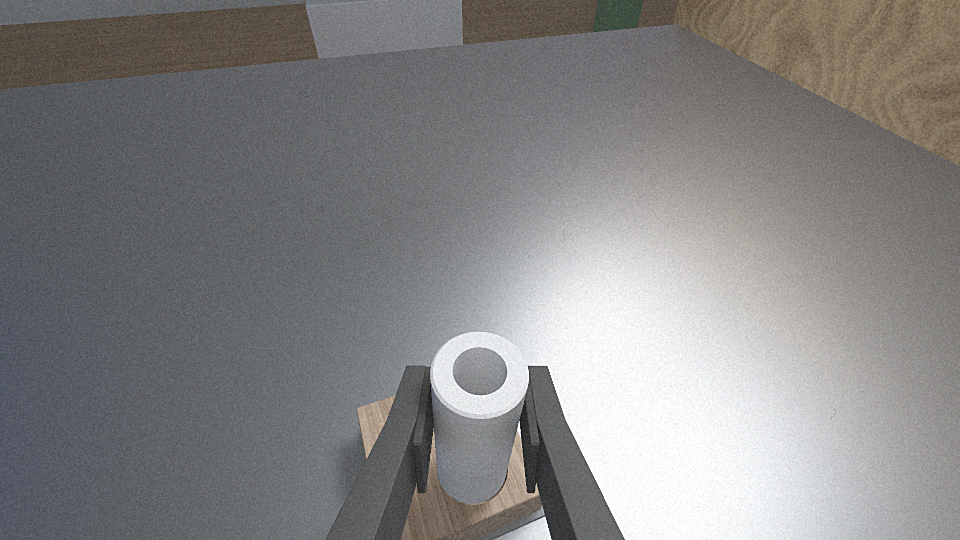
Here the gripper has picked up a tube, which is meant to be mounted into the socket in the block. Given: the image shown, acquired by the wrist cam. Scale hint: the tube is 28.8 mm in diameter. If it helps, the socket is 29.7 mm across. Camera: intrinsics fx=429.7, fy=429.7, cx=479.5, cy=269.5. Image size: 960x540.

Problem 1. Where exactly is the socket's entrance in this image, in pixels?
(473, 467)

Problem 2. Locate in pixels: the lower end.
(471, 465)

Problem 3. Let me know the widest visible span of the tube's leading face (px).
72

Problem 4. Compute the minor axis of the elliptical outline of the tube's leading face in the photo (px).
70

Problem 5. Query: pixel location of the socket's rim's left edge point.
(439, 469)

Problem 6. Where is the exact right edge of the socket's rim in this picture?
(507, 466)

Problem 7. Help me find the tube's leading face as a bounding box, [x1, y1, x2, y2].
[436, 431, 506, 503]

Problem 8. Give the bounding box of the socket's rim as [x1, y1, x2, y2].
[439, 434, 507, 504]

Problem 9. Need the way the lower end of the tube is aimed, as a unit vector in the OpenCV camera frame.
[-0.05, 0.70, 0.71]

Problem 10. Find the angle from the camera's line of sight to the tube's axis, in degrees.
20.2

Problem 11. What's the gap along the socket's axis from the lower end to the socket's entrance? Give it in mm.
11.5 mm

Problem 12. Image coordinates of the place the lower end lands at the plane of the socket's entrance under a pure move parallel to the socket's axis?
(472, 475)

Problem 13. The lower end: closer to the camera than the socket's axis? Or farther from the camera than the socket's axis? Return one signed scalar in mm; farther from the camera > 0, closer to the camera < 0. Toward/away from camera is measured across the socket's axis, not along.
-3.3

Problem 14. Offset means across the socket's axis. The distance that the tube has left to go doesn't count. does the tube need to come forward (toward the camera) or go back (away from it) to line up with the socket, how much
back, 3.3 mm

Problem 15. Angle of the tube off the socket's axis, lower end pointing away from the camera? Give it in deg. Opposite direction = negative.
0.3
